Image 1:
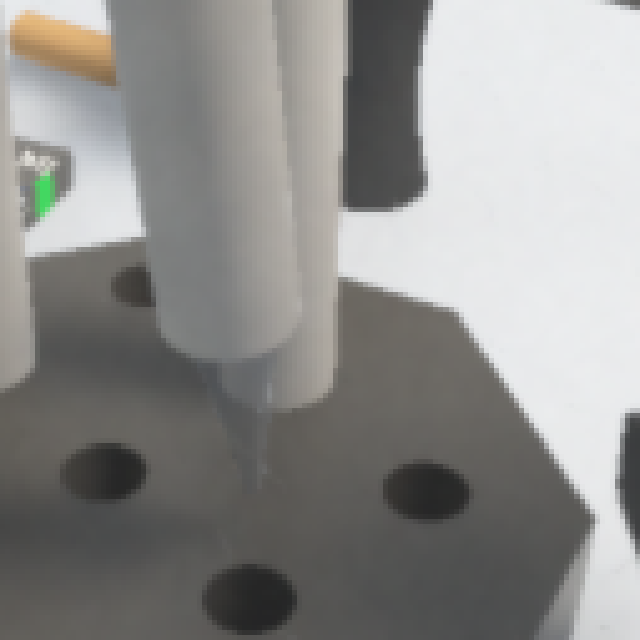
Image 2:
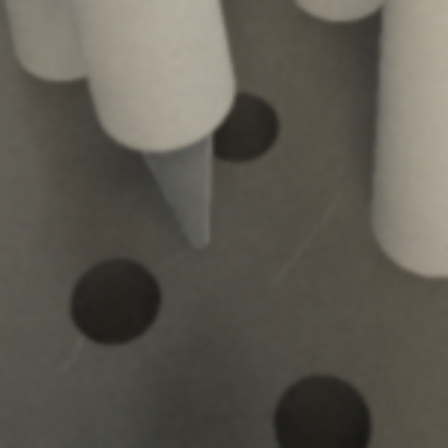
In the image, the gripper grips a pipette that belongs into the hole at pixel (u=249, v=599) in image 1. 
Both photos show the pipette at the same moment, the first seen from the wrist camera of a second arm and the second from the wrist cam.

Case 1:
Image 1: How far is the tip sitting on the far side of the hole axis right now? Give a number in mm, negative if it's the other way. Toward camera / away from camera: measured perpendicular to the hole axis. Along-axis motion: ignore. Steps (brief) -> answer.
Image 1: tip at [253, 486], hole at [249, 599]
Image 2: tip at [200, 241], hole at [115, 300]
Let g be the gap along the axis, d the offset away from image 1's camera, and s the offset to the right in image 1
s ≈ 0.5 mm
In image 1 it looks 14.4 mm out along the axis: 0.69 g + 0.73 d = 14.4
In image 2 it looks 11.9 mm across the axis (right is positive): 0.99 d + 0.11 s = 11.9
Solving: g = 8.2 mm, d = 12.0 mm
So: 12.0
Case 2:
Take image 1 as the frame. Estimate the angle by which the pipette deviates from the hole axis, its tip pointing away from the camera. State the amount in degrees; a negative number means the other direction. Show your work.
Tip at [253, 486]
50 mm back along its center line: [210, 165]
If it were straight, that would be at [252, 146]
The difference has a component of 16.8 px toward the camera
At about 4.76 px/mm, that's 16.8 / 4.76 = 3.5 mm
Its upper end leans asin(3.5 / 50) = 4° that way, so its tip points away from the camera
So: 4
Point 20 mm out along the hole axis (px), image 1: [248, 481]
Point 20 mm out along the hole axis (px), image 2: [101, 215]
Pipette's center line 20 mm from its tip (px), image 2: [176, 142]
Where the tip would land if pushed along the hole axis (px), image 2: [202, 275]
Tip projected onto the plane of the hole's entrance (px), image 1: [253, 532]
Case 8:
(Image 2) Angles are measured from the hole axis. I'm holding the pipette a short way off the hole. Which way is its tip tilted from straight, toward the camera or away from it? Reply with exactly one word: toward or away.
toward
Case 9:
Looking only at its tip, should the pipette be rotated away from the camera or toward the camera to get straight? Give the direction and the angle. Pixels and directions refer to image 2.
Away from the camera, 4°
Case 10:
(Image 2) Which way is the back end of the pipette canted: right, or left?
It's canted left.
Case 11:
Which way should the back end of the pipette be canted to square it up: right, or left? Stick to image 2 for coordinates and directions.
It should be canted right.
